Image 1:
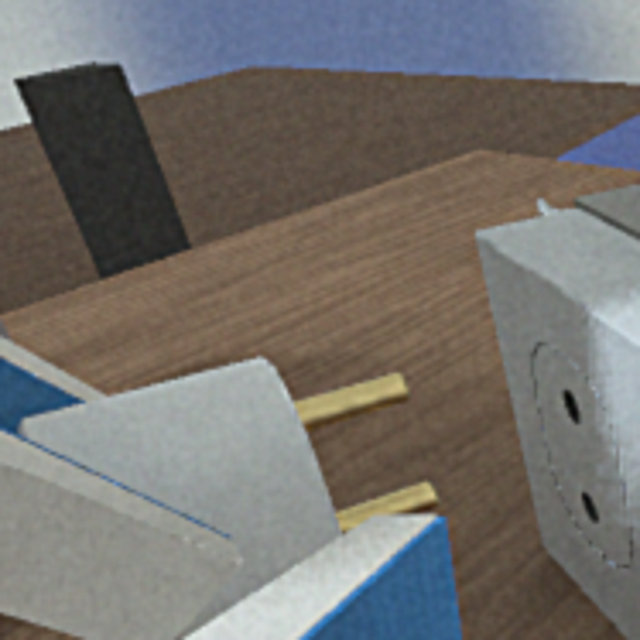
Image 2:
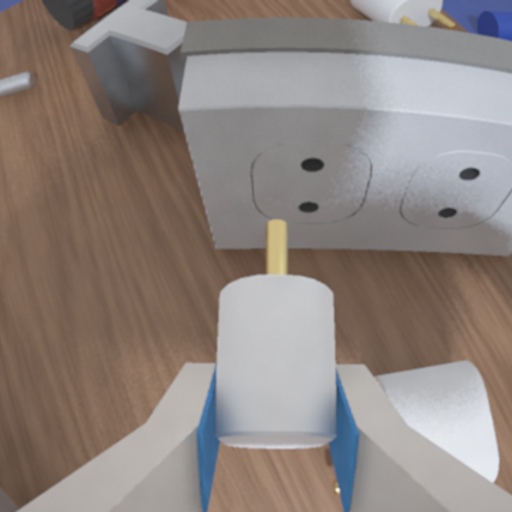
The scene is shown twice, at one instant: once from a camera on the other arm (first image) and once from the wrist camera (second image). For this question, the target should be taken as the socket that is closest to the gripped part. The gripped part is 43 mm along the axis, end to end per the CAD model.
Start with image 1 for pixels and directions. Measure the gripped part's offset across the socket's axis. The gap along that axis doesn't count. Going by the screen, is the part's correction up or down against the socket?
The correction is down on the screen.
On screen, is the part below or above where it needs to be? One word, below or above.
above
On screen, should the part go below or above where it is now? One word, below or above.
below
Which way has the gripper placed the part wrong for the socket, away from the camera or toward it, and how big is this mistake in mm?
Away from the camera, 4.1 mm.
